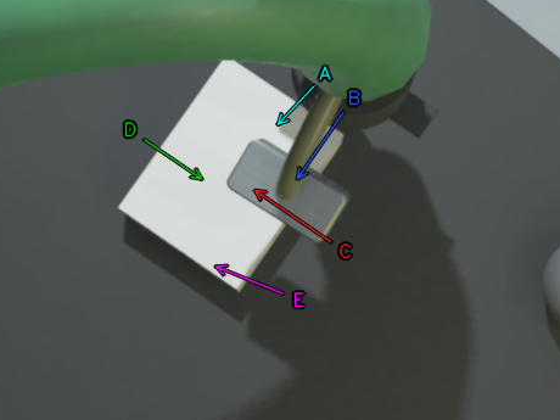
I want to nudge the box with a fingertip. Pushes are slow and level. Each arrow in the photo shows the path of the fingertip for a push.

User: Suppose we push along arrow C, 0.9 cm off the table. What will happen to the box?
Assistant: It slides along with almost no turn.
